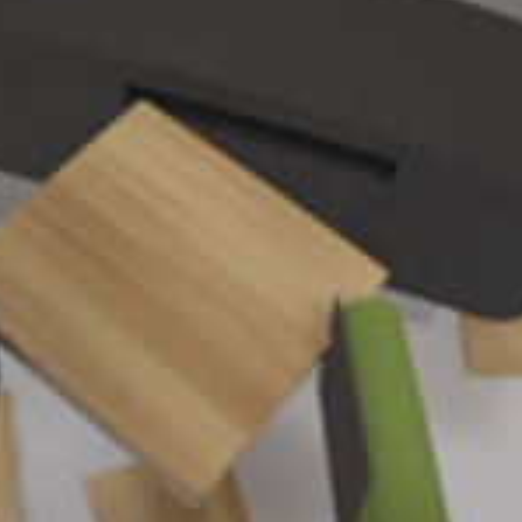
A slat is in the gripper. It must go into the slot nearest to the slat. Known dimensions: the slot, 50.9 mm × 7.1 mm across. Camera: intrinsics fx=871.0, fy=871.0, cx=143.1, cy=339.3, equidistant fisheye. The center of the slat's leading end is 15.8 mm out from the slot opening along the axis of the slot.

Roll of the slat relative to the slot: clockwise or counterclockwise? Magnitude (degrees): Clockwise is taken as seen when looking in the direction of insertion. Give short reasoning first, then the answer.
Across its leading end, its midline runs from (141, 112) to (382, 282)
Matched to the slot, that would run from (141, 112) to (382, 282)
So it's rolled about 0°
=> 0 degrees
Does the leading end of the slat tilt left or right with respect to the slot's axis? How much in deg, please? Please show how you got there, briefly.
Leading end at (257, 192)
30 mm back along its center line: (138, 312)
If it were straight, that would be at (204, 353)
The difference has a component of 75.7 px left
At about 6.69 px/mm, that's 75.7 / 6.69 = 11.3 mm
Its tail end leans asin(11.3 / 30) = 22° that way, so its leading end points right
=> right, 22 degrees
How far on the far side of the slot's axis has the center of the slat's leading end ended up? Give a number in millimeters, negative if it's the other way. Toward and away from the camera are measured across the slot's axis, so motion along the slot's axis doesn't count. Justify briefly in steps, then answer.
Leading end at (257, 192), slot at (259, 131)
Gap along the axis ≈ 15.8 mm
Pushed straight in, it lands at (281, 120)
Its miss has a component of 16.9 px towards the camera
Scale that way ≈ 3.39 px/mm
Offset = 16.9 / 3.39 = 5.0 mm
=> -5.0
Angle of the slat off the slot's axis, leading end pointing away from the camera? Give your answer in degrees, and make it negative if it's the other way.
3
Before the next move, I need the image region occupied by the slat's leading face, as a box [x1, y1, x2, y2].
[141, 100, 388, 292]
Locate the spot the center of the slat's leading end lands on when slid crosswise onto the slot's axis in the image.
(235, 201)
